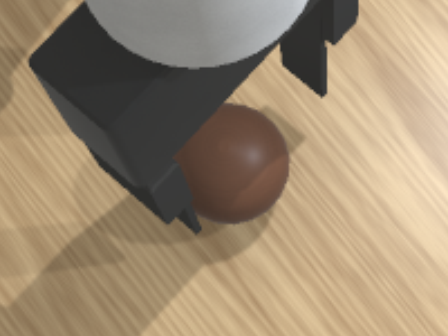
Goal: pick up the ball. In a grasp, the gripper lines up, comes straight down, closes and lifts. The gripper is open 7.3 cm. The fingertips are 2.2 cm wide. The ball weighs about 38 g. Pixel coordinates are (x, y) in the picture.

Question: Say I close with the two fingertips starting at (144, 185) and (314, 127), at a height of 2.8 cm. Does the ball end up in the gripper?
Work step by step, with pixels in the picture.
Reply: Way in: clear.
The fingers overlap it by 2.2 cm from their tips.
Width at the pads: 4.7 cm
Once gripped, the pads press on it about 10° from head-on.
Weight: about 38 g
Center of mass: (229, 163), 0.2 cm horizontally from the middle of where it's gripped
The pads can hold that.
Answer: Yes
